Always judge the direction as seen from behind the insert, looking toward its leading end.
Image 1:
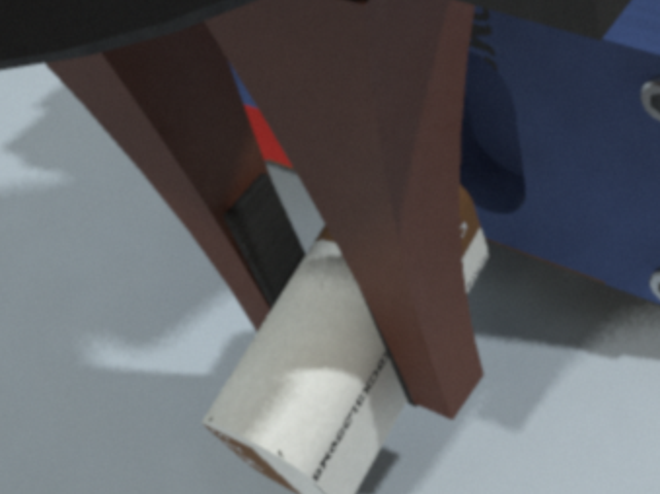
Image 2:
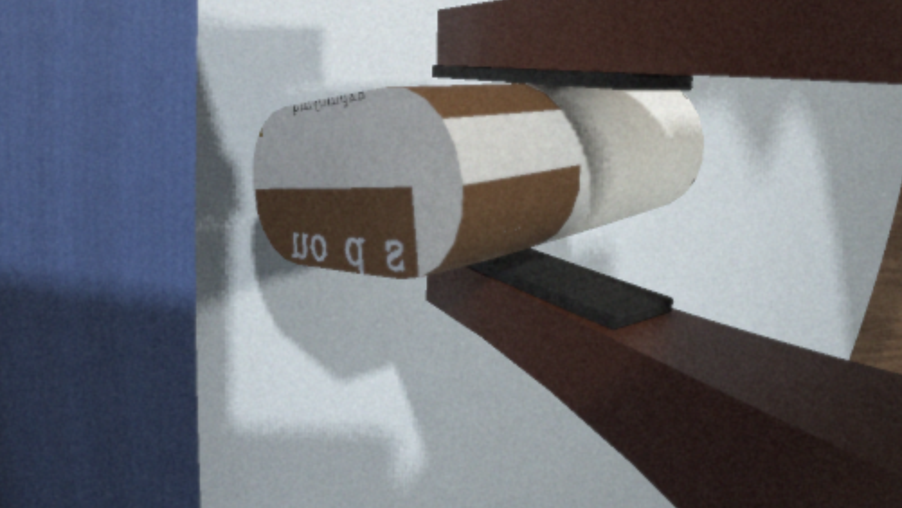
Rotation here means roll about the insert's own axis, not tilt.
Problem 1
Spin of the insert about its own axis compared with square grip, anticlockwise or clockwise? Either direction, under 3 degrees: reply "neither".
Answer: Clockwise
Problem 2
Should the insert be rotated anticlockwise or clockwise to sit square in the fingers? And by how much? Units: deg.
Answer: Anticlockwise, 10 degrees
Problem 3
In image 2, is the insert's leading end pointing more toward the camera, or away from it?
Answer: Toward
